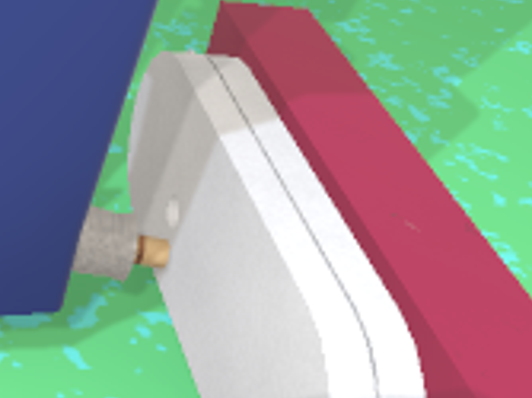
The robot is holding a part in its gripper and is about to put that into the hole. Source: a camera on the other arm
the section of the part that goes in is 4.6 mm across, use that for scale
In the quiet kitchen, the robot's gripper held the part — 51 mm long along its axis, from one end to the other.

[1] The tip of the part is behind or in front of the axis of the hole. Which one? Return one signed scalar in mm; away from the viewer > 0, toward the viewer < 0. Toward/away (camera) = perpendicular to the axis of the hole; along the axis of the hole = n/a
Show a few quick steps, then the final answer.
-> Leading end at (165, 254), hole at (173, 212)
Gap along the axis ≈ 0.5 mm
Pushed straight in, it lands at (168, 254)
Its miss has a component of 3.2 px away from the viewer
Scale that way ≈ 2.15 px/mm
Offset = 3.2 / 2.15 = 1.5 mm
Answer: 1.5
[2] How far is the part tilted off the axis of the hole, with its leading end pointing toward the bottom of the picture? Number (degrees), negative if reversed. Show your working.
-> Leading end at (165, 254)
10 mm back along its center line: (103, 242)
If it were straight, that would be at (103, 250)
The difference has a component of 7.9 px toward the top of the picture
At about 6.49 px/mm, that's 7.9 / 6.49 = 1.2 mm
Its tail end leans asin(1.2 / 10) = 7° that way, so its leading end points toward the bottom of the picture
Answer: 7
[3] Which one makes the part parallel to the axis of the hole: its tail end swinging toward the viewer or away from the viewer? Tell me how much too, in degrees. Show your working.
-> Leading end at (165, 254)
10 mm back along its center line: (103, 242)
If it were straight, that would be at (103, 250)
The difference has a component of 1.2 px away from the viewer
At about 1.82 px/mm, that's 1.2 / 1.82 = 0.7 mm
Its tail end leans asin(0.7 / 10) = 4° that way, so its leading end points toward the viewer
Answer: 4° toward
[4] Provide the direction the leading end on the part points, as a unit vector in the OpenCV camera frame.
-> [0.98, 0.19, 0.09]
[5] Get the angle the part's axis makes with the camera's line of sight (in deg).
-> 75
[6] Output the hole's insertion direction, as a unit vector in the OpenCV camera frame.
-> [0.98, 0.07, 0.16]
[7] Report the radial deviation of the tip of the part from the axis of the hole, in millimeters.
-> 6.7
